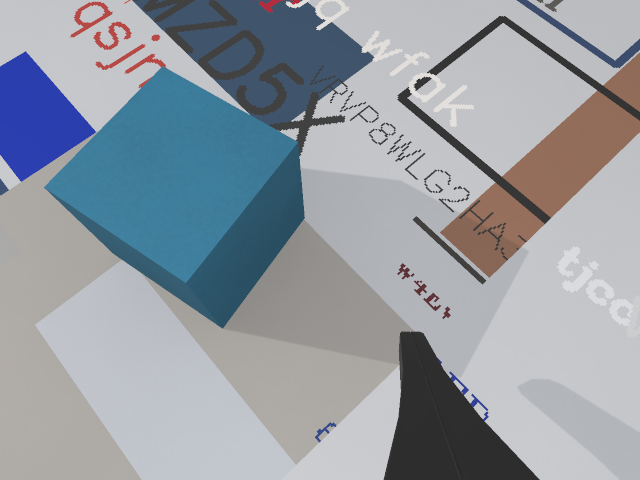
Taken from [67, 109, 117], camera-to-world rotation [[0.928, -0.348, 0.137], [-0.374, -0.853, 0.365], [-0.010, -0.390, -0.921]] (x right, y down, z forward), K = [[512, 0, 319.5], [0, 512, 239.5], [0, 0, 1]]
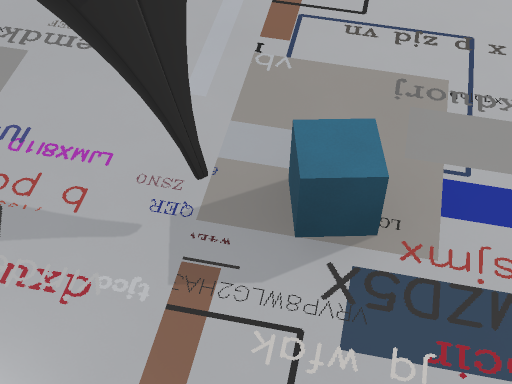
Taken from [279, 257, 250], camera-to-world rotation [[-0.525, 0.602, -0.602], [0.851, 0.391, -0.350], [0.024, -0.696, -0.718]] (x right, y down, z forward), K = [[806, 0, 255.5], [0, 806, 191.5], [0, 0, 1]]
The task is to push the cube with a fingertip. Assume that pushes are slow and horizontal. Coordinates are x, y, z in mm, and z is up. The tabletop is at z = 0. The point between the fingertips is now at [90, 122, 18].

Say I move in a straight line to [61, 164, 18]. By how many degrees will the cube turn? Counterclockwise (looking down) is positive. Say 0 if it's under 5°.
0
